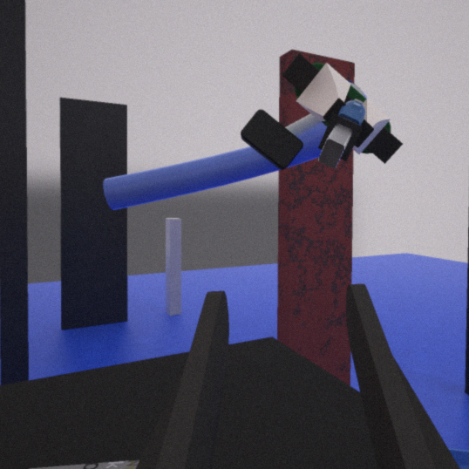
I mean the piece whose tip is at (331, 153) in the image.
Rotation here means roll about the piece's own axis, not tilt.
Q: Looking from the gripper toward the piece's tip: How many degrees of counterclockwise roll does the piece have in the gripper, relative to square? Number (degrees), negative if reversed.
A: -17

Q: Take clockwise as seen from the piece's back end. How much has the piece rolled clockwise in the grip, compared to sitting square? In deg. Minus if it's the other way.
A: +17

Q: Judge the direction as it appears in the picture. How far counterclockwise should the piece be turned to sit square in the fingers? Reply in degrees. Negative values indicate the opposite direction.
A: -17
